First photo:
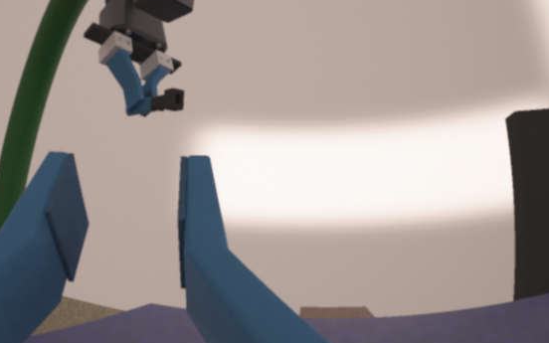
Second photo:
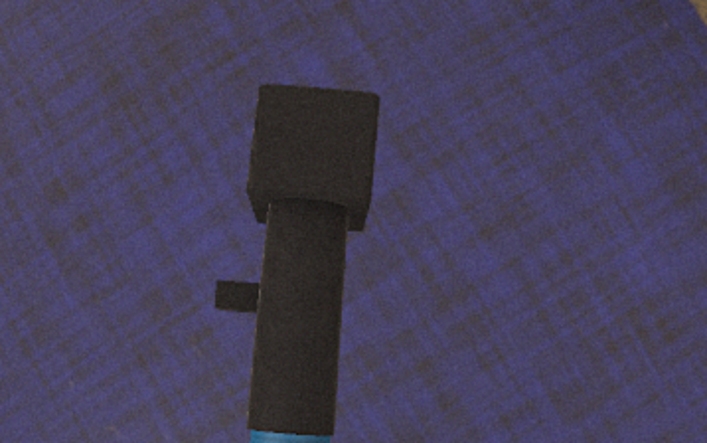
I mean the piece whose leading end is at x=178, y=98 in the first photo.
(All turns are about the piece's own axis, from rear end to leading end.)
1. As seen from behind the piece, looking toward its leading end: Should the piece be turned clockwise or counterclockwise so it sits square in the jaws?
counterclockwise
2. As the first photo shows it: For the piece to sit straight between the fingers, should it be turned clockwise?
yes
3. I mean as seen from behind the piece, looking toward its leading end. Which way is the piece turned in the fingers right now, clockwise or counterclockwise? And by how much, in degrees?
clockwise, 7°
